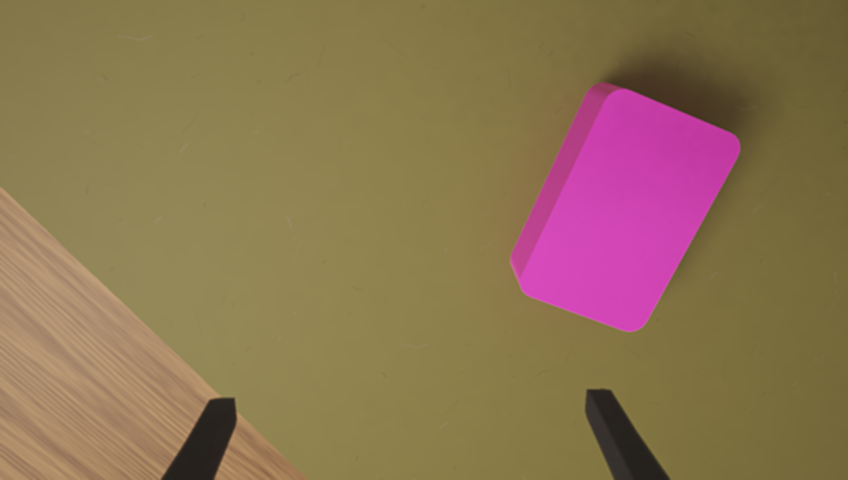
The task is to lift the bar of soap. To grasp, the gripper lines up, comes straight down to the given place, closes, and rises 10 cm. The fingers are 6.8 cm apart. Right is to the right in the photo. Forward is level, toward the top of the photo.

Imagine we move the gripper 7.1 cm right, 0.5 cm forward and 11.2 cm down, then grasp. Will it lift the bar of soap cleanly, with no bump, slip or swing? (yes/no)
yes

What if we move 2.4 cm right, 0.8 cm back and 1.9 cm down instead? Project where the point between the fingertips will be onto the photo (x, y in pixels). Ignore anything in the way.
(517, 385)

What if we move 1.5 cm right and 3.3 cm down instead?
(473, 326)

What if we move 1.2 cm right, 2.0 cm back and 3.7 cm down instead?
(458, 389)

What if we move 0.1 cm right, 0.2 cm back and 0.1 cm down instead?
(418, 411)

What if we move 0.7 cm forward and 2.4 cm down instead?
(410, 318)

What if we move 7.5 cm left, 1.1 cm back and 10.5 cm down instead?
(192, 264)

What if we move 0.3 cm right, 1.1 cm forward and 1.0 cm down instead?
(423, 330)
